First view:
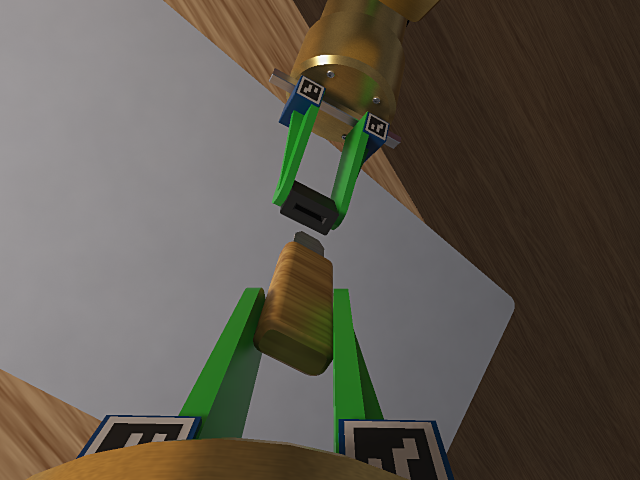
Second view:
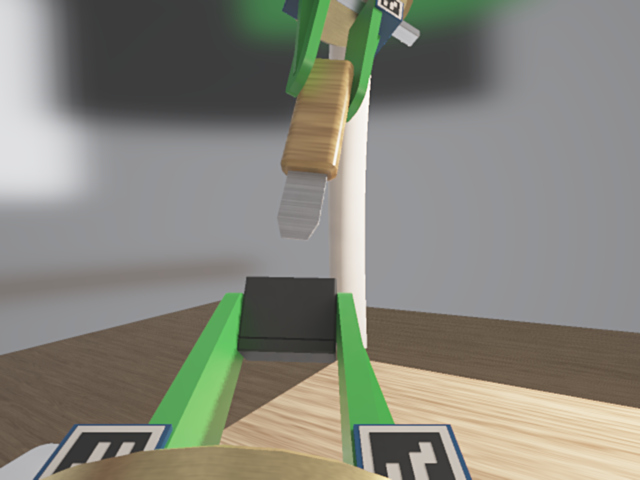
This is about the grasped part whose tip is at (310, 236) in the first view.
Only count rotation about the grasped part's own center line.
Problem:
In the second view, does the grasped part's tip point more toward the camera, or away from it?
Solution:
toward
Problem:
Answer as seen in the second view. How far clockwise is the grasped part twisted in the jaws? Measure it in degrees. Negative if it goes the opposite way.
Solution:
-30
